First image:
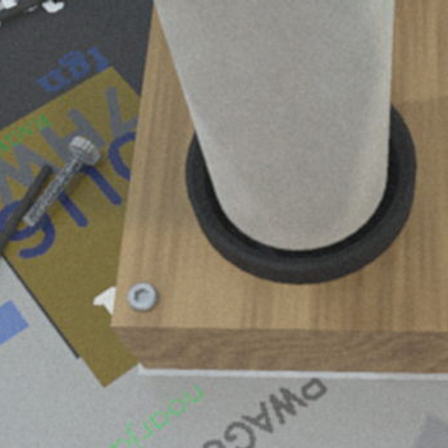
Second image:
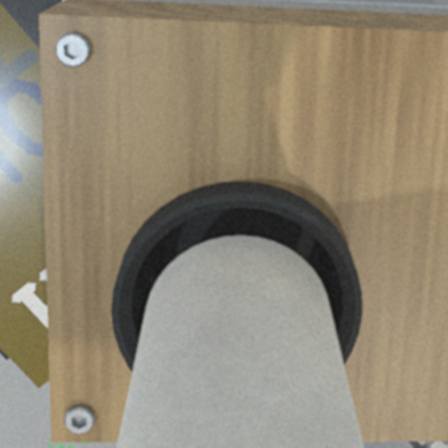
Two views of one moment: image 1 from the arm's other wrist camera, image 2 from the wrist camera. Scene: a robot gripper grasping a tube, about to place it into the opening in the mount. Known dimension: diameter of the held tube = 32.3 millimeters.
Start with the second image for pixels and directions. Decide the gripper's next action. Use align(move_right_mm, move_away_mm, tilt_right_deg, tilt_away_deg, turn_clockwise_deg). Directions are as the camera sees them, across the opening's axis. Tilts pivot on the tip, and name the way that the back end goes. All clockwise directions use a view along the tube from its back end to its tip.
align(0.0, -1.7, 0, 0, 0)
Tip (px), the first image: [300, 171]
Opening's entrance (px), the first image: [300, 164]
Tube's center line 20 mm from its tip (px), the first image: [292, 110]
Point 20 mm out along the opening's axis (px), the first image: [292, 102]
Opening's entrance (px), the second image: [238, 312]
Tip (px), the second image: [238, 321]
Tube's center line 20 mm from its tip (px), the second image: [239, 383]
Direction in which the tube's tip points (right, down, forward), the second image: [-0.09, -0.26, 0.96]
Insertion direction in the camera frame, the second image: [-0.08, -0.26, 0.96]
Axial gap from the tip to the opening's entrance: 0 mm
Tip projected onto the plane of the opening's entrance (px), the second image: [238, 321]
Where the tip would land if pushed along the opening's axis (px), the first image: [300, 172]
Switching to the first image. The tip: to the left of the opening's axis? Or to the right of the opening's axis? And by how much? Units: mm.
0 mm
